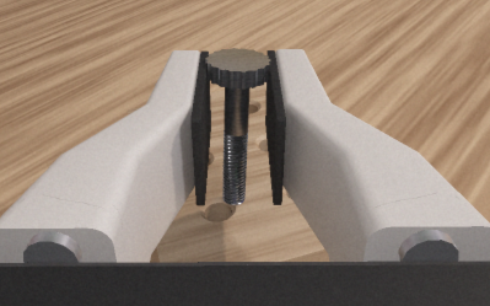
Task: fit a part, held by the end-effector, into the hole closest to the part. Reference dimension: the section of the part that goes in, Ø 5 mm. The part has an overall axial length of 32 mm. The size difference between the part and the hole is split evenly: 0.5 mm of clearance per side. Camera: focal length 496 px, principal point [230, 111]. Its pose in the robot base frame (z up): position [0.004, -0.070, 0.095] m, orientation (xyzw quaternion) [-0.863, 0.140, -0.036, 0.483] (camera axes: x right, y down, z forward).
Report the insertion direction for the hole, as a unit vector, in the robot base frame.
[0.00, 0.00, -1.00]
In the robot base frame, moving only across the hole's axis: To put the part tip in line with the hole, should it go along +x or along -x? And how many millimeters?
-x, 4 mm
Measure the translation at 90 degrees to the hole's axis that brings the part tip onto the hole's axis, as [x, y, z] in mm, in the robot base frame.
[-3.7, 0.0, 0.0]
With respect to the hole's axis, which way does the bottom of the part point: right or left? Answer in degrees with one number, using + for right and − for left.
-5.9
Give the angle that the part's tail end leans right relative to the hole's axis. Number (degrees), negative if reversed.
5.9
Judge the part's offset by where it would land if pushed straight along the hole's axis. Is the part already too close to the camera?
No
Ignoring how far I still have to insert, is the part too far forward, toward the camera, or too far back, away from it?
It's too far back.
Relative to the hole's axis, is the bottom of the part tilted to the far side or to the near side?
near side
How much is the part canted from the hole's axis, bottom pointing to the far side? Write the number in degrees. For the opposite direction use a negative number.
-4.6
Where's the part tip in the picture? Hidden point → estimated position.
[233, 198]
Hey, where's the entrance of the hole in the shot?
[217, 209]
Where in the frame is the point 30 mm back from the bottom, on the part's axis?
[238, 68]
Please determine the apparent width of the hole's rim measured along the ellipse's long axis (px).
28 px
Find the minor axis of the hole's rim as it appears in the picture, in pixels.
19 px
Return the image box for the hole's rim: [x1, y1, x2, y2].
[204, 199, 231, 218]
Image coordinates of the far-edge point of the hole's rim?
[217, 199]
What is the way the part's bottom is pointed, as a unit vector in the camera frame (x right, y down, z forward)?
[-0.02, 0.89, 0.45]
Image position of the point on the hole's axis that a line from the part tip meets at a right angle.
[217, 203]
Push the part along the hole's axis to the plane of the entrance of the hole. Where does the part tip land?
[234, 204]
